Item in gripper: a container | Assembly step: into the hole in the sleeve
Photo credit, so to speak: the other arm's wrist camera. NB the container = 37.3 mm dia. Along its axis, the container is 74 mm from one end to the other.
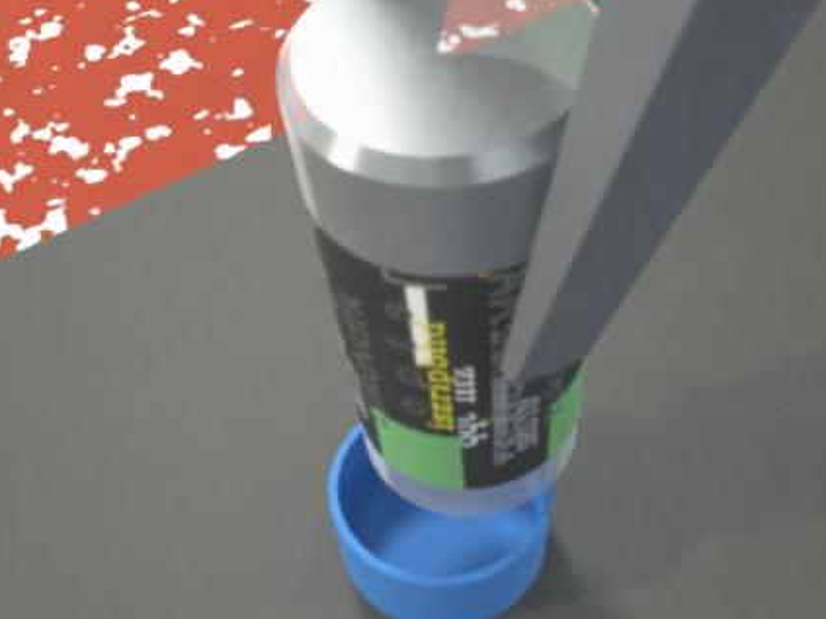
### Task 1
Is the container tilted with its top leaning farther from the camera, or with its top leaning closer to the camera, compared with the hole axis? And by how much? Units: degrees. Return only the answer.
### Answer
closer, 1°
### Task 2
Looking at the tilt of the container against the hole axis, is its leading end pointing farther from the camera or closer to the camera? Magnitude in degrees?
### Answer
farther, 1°
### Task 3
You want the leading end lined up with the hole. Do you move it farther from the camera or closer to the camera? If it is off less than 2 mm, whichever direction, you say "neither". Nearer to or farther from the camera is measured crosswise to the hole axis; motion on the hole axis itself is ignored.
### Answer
closer
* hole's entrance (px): (441,483)
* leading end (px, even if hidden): (471,429)
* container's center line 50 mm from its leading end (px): (456,216)
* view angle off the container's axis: 33°
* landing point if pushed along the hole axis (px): (470,465)
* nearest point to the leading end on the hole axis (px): (439,447)
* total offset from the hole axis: 6.7 mm
